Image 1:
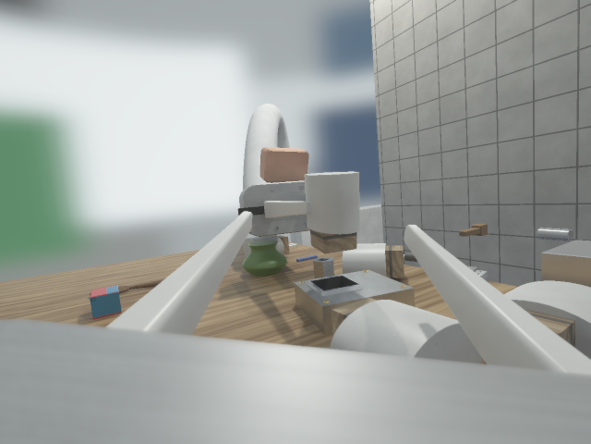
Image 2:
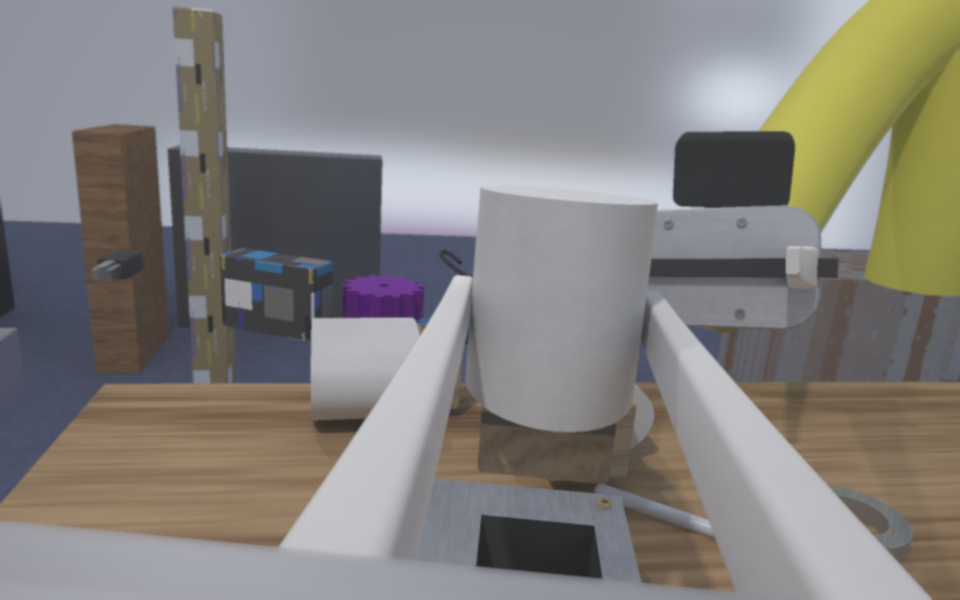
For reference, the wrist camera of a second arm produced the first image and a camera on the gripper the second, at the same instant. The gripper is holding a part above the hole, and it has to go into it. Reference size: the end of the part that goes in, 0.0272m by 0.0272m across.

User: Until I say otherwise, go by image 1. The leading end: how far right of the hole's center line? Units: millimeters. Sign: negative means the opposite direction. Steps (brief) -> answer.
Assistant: Leading end at [333, 247], hole at [333, 282]
Gap along the axis ≈ 28.0 mm
Pushed straight in, it lands at [335, 281]
Its miss has a component of 2.1 px right
Scale that way ≈ 1.26 px/mm
Offset = 2.1 / 1.26 = 1.7 mm
=> 1.7
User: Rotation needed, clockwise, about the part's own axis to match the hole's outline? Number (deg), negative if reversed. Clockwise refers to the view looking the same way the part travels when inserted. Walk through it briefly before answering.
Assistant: Across its leading end, its midline runs from [318, 249] to [347, 245]
Matched to the hole, that would run from [318, 249] to [347, 245]
So it's rolled about 0°
=> 0
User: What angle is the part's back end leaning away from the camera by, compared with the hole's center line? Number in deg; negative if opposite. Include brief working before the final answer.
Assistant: If it were straight, the part would be seen about 79° from end-on
It's seen about 75° from end-on
Its back end leans 79 - 75 = 4° toward the camera, so its leading end points away from the camera
=> -4
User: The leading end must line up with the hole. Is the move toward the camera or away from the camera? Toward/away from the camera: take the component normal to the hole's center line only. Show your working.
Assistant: Image 1: leading end at [333, 247], hole at [333, 282]
Image 2: leading end at [540, 452], hole at [538, 556]
Let g be the gap along the axis, d the offset away from image 1's camera, and s the offset to the right in image 1
s ≈ 1.7 mm
In image 1 it looks 27.2 mm out along the axis: 0.96 g + 0.29 d = 27.2
In image 2 it looks 21.9 mm out along the axis: 0.8 g - 0.56 d + 0.19 s = 21.9
Solving: g = 27.9 mm, d = 1.4 mm
=> Toward
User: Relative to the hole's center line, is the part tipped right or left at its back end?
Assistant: Right
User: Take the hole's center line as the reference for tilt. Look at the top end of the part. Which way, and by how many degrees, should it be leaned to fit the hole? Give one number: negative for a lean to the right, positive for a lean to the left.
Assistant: +2°
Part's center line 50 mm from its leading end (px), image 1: [330, 184]
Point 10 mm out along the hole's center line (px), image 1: [332, 270]
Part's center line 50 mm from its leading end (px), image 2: [562, 232]
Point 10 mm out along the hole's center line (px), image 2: [542, 520]
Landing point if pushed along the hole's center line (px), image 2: [529, 557]
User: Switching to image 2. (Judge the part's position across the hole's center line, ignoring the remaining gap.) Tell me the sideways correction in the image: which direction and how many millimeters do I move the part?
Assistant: Right, 2.1 mm
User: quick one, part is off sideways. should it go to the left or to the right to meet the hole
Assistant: to the right
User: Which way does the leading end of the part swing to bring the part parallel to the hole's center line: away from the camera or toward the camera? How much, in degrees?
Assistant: Away, 5 deg
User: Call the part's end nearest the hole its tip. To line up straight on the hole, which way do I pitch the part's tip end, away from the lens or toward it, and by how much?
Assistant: Away from the lens, 5°
